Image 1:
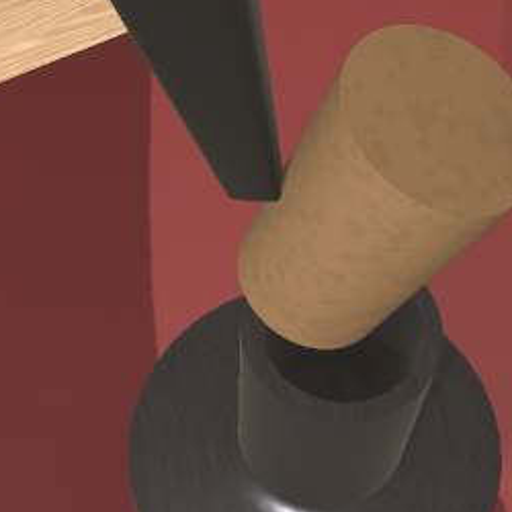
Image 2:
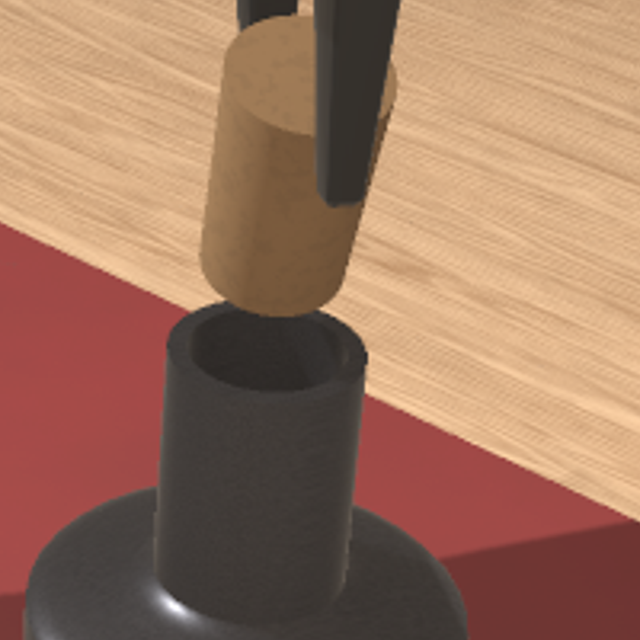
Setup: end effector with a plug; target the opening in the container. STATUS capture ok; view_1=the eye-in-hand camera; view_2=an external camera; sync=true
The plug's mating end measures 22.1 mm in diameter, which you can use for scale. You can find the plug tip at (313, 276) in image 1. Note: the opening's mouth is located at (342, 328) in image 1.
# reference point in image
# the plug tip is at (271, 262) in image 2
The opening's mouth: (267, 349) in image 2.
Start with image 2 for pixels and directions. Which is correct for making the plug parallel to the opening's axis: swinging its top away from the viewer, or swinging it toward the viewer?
Away
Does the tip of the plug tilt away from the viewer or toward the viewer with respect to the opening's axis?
Away
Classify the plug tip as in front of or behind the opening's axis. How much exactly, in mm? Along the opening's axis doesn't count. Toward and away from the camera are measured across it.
Behind, 5.1 mm
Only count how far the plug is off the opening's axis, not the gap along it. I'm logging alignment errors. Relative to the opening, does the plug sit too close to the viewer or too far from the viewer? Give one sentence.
It sits too far from the viewer.
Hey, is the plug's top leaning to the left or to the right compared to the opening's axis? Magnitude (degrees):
Right, 5°
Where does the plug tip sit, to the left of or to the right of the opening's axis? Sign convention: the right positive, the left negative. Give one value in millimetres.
-0.3
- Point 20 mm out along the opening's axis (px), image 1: (358, 254)
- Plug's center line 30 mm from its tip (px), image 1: (414, 153)
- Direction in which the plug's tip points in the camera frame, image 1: [-0.42, 0.39, 0.82]
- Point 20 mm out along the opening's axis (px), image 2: (277, 227)
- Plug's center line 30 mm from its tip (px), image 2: (302, 111)
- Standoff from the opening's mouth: 11.4 mm
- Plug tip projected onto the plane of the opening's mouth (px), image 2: (266, 330)
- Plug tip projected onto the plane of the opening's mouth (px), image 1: (308, 316)
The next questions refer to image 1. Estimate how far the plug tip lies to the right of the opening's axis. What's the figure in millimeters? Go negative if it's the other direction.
-5.1
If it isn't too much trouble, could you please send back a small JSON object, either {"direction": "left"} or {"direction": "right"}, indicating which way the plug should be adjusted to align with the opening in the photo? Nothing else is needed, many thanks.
{"direction": "right"}
